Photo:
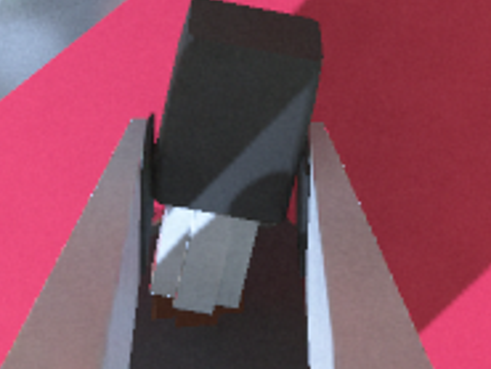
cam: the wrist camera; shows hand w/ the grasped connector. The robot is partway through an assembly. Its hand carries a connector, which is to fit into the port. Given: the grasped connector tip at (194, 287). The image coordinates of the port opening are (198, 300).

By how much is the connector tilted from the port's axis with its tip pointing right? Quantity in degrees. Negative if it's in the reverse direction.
-16

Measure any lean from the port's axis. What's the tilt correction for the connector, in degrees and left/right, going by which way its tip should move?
16° right

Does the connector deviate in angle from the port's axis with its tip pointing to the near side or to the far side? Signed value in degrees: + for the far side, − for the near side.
2

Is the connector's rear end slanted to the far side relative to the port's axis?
no

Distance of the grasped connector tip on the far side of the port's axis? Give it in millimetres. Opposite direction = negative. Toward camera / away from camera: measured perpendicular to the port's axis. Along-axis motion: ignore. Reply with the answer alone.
-1.1

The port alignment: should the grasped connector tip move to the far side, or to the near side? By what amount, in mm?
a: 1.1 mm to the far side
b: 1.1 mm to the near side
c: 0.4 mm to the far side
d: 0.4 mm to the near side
a
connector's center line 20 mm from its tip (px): (225, 154)
